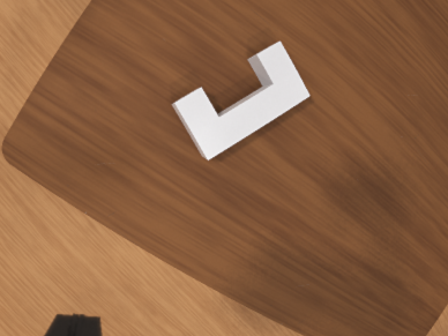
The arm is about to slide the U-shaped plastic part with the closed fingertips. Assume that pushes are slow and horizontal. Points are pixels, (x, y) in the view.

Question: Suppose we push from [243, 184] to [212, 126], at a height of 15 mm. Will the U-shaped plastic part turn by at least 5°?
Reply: Yes.
